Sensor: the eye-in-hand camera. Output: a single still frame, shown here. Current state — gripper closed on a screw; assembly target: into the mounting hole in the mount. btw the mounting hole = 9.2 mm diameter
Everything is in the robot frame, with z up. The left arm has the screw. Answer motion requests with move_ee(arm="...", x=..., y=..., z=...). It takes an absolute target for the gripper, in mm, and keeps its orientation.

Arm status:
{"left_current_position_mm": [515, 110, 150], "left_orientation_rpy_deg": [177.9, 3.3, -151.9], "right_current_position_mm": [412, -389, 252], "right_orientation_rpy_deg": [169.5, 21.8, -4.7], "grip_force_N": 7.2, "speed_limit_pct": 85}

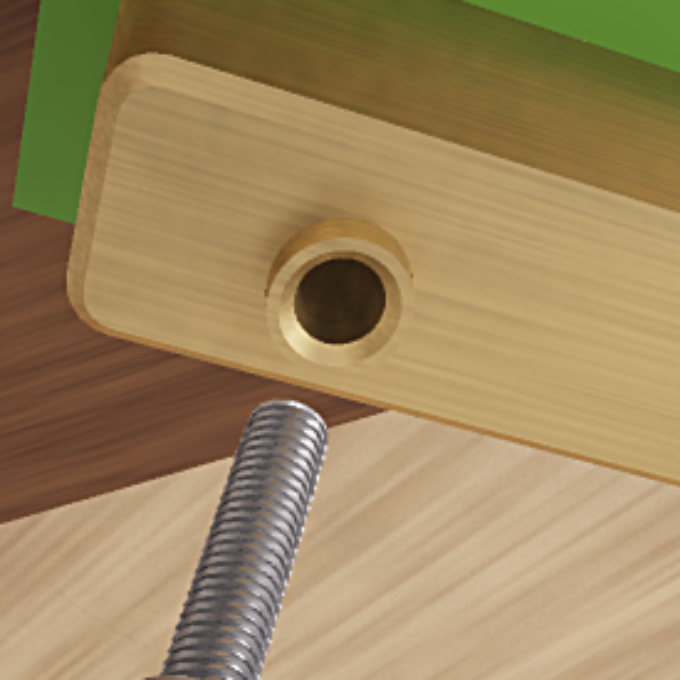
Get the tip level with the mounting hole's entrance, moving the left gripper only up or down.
move_ee(arm="left", x=515, y=110, z=133)

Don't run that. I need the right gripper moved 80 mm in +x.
move_ee(arm="right", x=492, y=-389, z=252)

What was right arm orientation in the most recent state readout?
[169.5, 21.8, -4.7]
